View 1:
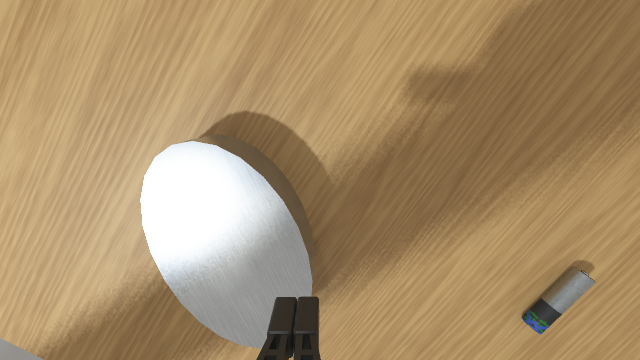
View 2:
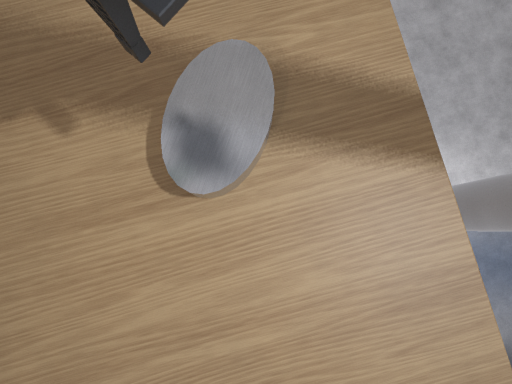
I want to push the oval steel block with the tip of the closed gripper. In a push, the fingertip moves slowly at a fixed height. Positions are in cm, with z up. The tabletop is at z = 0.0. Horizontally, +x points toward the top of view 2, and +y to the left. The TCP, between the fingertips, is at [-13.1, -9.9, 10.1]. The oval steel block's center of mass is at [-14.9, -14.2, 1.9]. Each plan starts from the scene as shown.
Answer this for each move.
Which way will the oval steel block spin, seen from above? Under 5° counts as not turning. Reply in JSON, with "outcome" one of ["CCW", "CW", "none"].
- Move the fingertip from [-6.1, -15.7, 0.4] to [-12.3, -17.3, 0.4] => {"outcome": "CW"}
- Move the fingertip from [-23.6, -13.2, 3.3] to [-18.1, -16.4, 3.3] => {"outcome": "CCW"}
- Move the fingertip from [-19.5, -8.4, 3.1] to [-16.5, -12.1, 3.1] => {"outcome": "none"}
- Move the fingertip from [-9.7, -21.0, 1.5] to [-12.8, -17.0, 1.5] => {"outcome": "none"}
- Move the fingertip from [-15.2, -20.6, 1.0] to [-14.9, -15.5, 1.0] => {"outcome": "none"}
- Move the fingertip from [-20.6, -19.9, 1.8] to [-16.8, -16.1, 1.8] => {"outcome": "none"}
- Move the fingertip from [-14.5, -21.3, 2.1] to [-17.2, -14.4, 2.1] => {"outcome": "CW"}
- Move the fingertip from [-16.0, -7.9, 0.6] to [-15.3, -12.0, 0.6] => {"outcome": "none"}
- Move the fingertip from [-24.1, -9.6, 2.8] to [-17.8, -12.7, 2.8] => {"outcome": "none"}
